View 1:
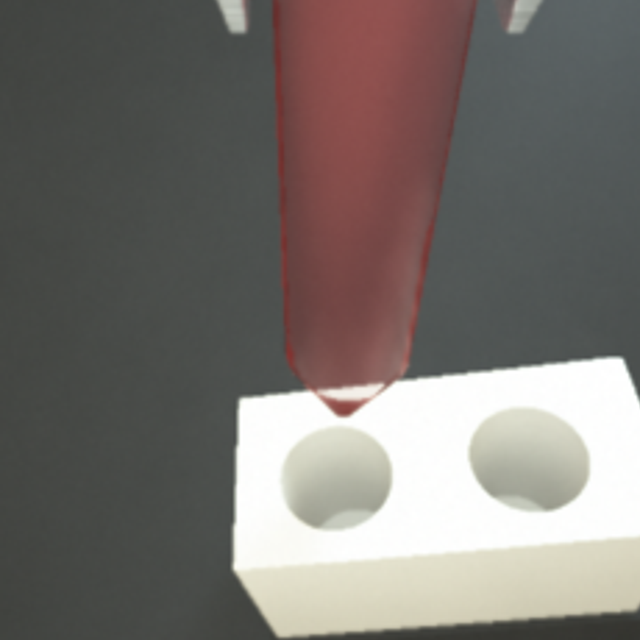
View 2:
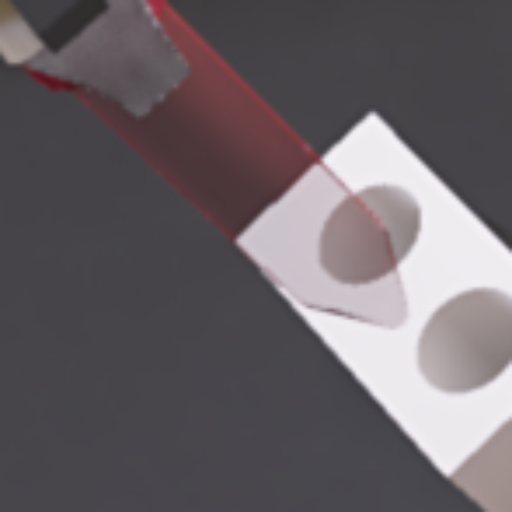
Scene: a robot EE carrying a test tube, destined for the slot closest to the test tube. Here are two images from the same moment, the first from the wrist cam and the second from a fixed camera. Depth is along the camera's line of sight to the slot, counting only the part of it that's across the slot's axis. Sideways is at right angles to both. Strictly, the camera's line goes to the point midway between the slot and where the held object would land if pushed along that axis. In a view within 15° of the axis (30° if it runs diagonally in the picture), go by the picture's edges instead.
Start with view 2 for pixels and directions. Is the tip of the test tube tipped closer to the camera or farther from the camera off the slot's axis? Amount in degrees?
9 degrees closer

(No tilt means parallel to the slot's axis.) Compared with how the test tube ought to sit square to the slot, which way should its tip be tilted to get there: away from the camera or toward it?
Away from the camera

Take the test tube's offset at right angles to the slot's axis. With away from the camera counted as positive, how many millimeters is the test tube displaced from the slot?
4.9 mm

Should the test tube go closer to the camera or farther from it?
Closer
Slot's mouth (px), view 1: x=335, y=475
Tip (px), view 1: x=343, y=406
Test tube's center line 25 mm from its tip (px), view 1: x=347, y=345
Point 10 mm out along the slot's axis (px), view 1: x=330, y=457
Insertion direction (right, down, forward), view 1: [0.15, 0.63, 0.76]
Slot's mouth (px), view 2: x=470, y=340
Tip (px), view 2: x=397, y=317
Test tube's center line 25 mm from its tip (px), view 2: x=338, y=260
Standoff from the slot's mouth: 19.0 mm
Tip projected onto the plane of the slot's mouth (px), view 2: x=435, y=353
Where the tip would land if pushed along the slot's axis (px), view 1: x=351, y=444
